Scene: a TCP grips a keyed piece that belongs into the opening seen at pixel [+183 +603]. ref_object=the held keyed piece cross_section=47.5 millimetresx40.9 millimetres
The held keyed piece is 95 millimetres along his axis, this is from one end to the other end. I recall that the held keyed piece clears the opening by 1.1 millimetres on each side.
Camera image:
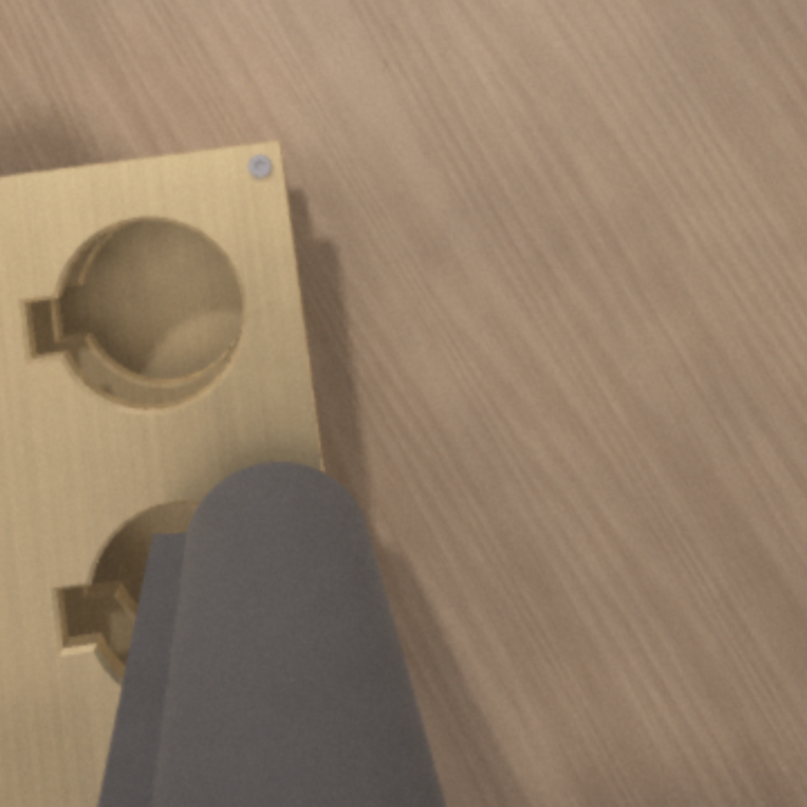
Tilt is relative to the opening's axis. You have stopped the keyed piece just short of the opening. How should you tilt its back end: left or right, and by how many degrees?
Left, 2°
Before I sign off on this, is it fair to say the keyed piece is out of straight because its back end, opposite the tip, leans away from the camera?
Yes
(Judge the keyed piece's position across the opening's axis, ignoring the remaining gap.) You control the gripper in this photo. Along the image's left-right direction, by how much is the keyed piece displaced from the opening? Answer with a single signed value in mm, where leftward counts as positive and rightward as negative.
-19.6 mm
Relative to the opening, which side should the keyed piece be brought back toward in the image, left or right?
Left
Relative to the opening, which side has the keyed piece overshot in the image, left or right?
Right
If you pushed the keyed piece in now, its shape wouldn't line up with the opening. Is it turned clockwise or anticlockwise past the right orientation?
It's turned clockwise past it.
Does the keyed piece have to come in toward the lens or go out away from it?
out
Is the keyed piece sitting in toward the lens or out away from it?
in
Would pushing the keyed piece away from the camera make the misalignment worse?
No
